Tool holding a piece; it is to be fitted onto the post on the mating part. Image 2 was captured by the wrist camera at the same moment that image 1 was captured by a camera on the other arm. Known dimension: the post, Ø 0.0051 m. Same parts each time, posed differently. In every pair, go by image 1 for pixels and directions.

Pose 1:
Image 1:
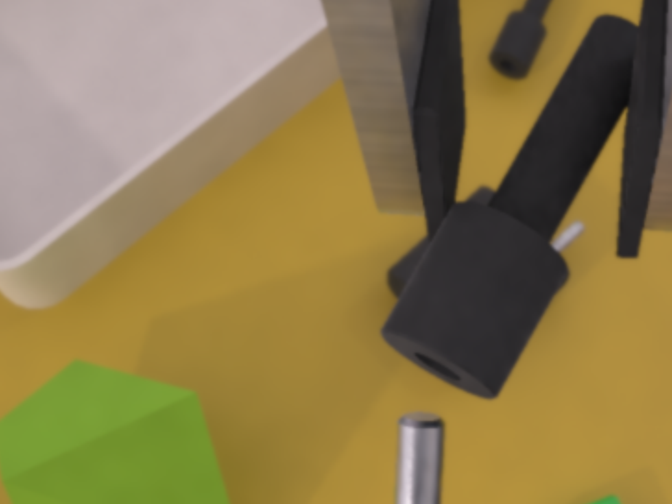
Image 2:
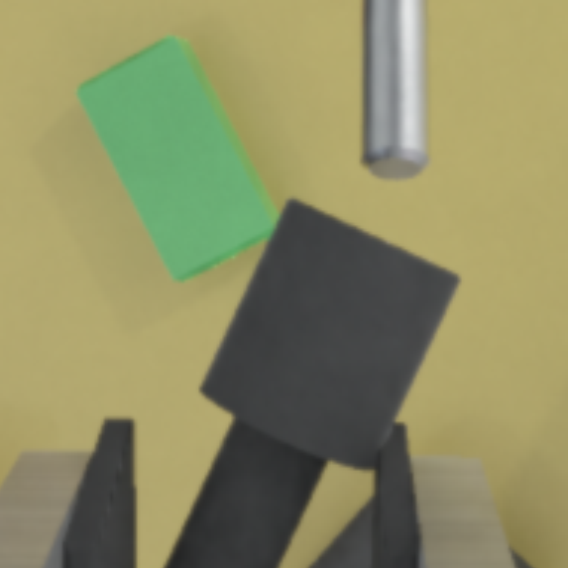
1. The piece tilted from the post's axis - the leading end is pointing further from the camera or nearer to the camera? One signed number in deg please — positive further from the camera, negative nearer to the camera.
-21.1
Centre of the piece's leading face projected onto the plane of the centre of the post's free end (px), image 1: (434, 417)

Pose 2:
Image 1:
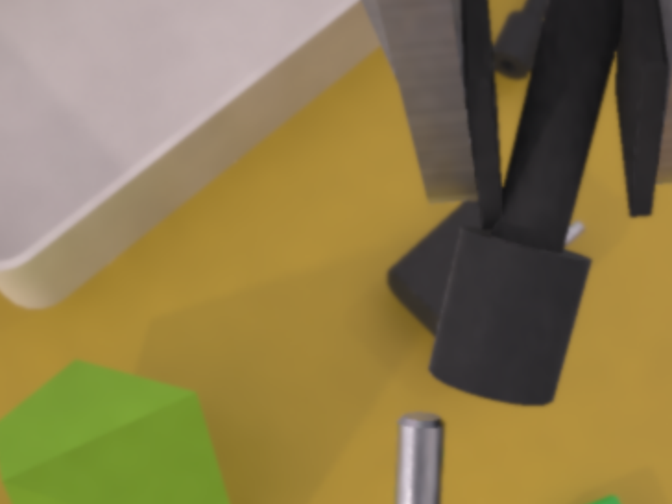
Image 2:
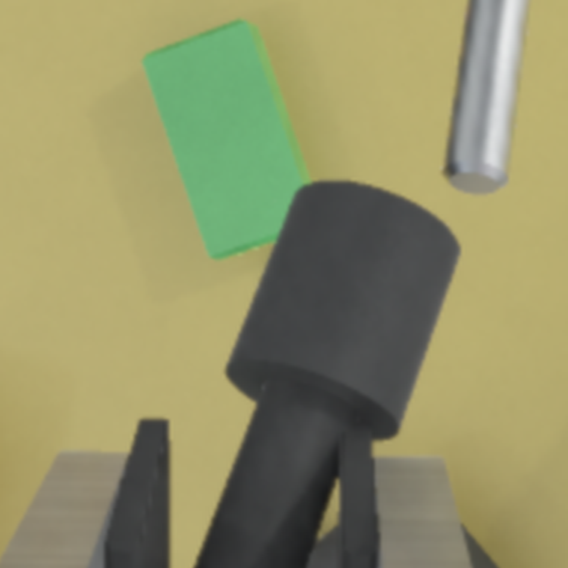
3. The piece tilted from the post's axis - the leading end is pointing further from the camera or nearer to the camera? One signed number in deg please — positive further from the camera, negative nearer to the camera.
0.7
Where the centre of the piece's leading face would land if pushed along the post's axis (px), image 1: (488, 413)

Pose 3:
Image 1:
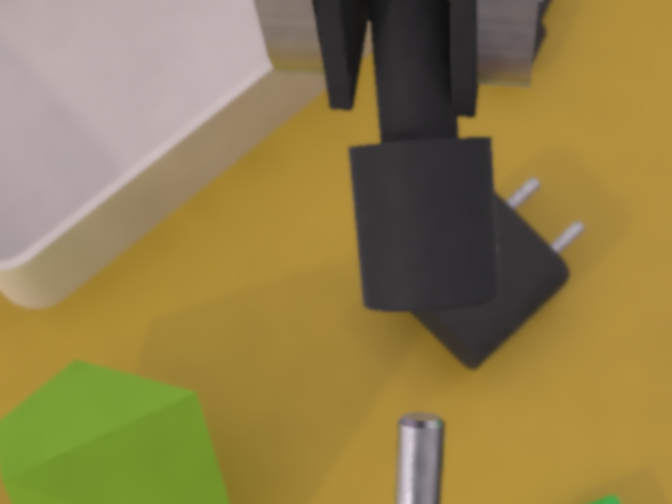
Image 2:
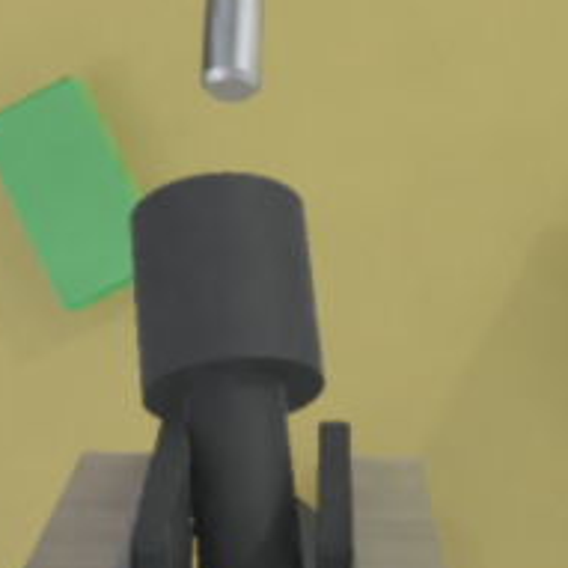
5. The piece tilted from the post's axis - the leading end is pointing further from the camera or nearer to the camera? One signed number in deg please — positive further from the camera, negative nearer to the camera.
-0.8
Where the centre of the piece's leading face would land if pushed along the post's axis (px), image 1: (426, 419)

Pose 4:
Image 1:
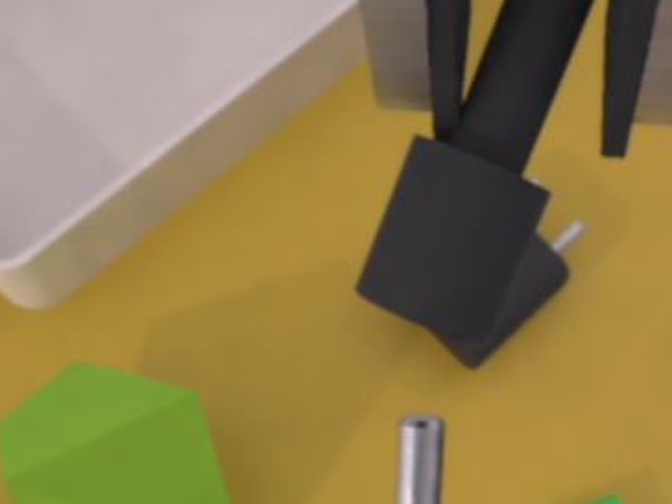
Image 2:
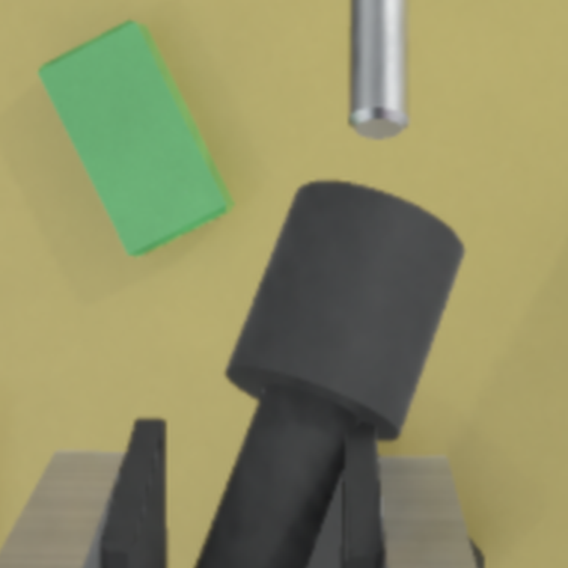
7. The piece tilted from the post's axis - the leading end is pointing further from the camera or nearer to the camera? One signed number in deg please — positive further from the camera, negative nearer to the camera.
-2.8
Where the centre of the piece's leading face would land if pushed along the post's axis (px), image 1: (416, 431)

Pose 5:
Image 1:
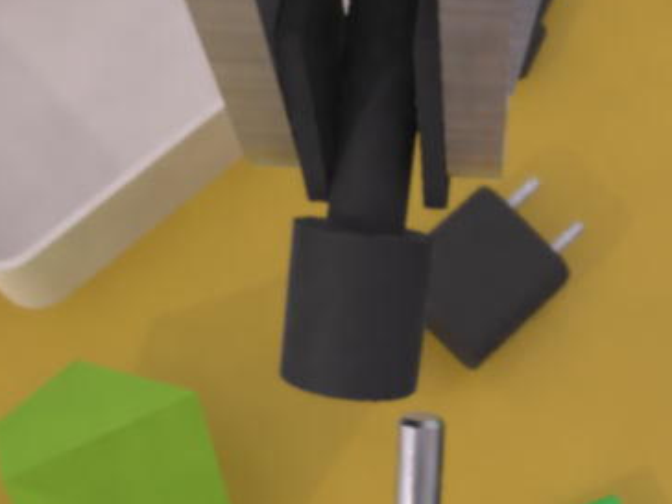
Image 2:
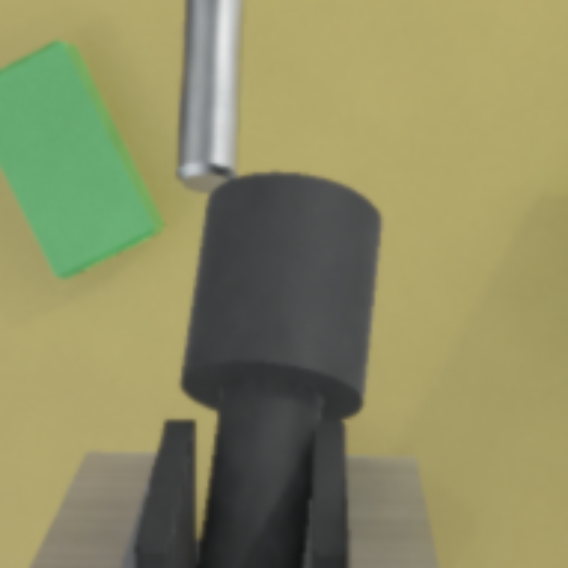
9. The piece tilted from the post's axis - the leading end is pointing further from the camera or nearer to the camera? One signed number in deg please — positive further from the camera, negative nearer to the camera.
2.2
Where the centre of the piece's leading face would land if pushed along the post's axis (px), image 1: (347, 419)

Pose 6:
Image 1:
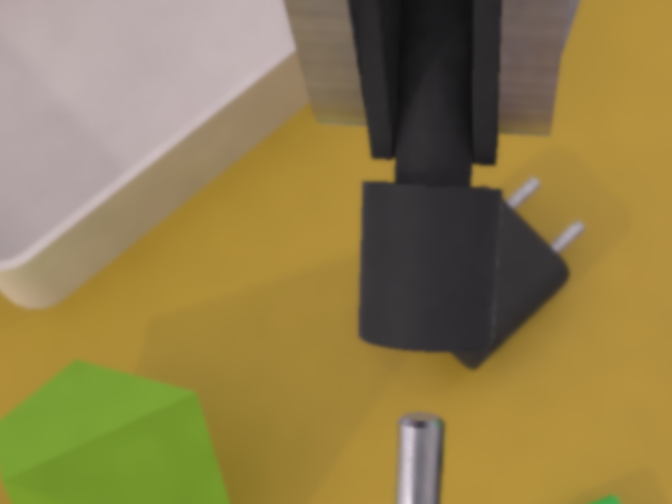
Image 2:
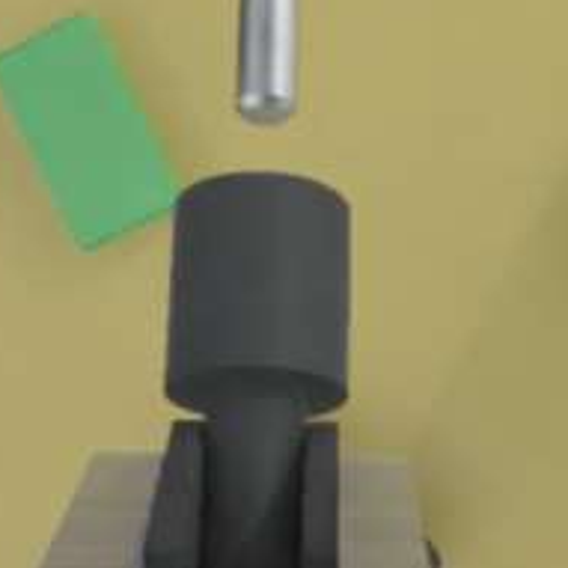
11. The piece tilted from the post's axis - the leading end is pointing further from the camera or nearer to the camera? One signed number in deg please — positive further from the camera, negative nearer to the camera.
0.0
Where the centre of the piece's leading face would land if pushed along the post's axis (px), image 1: (421, 416)
